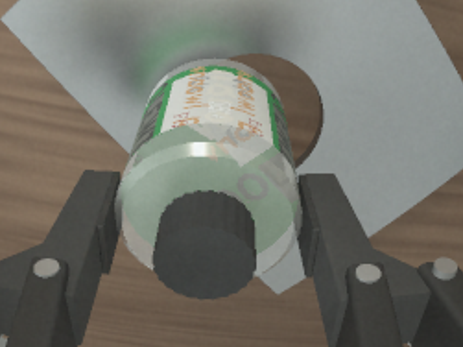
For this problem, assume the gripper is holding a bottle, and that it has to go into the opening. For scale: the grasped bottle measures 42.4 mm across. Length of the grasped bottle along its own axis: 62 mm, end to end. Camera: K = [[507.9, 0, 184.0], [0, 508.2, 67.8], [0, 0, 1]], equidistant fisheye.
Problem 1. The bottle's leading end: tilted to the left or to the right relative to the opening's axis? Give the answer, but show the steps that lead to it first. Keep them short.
Leading end at x=215, y=120
50 mm back along its center line: x=206, y=229
If it were straight, that would be at x=229, y=220
The difference has a component of 24.1 px to the left
At about 4.57 px/mm, that's 24.1 / 4.57 = 5.3 mm
Its tail end leans asin(5.3 / 50) = 6° that way, so its leading end points to the right
Final answer: right

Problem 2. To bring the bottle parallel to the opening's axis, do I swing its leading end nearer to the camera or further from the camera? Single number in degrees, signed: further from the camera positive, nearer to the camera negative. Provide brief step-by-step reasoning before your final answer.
Leading end at x=215, y=120
50 mm back along its center line: x=206, y=229
If it were straight, that would be at x=229, y=220
The difference has a component of 4.5 px further from the camera
At about 3.57 px/mm, that's 4.5 / 3.57 = 1.3 mm
Its tail end leans asin(1.3 / 50) = 1° that way, so its leading end points nearer to the camera
Final answer: 1

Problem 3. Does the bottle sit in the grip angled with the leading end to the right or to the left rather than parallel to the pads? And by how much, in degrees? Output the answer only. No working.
right, 2°

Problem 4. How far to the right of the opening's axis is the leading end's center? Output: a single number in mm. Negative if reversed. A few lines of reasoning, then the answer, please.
Leading end at x=215, y=120, opening at x=252, y=124
Gap along the axis ≈ 2.2 mm
Pushed straight in, it lands at x=214, y=117
Its miss has a component of 35.2 px to the left
Scale that way ≈ 3.23 px/mm
Offset = 35.2 / 3.23 = 10.9 mm
Final answer: -10.9

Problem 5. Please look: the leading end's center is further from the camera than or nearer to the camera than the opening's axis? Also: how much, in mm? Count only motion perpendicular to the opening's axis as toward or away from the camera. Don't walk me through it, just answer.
nearer, 5.0 mm
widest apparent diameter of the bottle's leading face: 125 px
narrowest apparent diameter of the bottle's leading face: 110 px
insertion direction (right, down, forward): [-0.01, -0.34, 0.94]
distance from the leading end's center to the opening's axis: 12.0 mm
